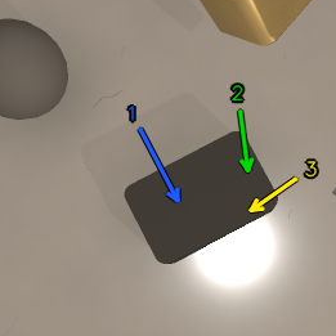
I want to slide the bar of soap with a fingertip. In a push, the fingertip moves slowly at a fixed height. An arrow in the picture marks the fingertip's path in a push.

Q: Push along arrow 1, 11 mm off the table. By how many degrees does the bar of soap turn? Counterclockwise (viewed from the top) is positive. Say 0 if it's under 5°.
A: 27
